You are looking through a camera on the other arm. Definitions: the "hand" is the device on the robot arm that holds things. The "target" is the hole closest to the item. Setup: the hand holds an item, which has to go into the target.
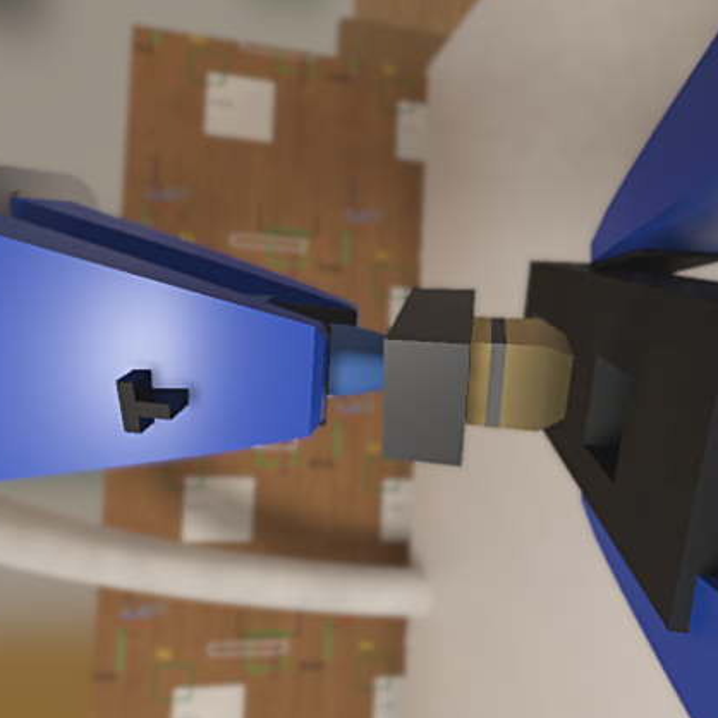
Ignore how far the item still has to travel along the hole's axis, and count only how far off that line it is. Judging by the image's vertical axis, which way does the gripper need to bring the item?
Down
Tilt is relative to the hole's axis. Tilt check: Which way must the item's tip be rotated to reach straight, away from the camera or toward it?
The tip must be rotated 7° away from the camera.
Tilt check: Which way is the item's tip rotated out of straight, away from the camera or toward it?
The tip is rotated 7° toward the camera.
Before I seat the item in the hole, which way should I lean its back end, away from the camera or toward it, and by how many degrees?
Toward the camera, by 7 degrees.
